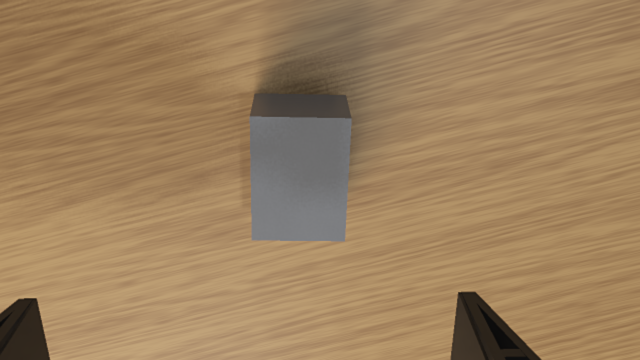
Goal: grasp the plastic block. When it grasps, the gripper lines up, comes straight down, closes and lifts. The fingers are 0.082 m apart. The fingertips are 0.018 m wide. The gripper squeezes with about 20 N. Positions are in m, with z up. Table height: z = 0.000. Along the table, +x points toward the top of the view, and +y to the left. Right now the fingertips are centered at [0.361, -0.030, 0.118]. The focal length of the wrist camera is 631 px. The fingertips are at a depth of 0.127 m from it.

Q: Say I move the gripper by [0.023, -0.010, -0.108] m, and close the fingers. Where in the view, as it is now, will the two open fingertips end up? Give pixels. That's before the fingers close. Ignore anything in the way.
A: [176, 76] and [416, 75]

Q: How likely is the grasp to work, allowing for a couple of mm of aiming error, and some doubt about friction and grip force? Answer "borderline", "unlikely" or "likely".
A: borderline
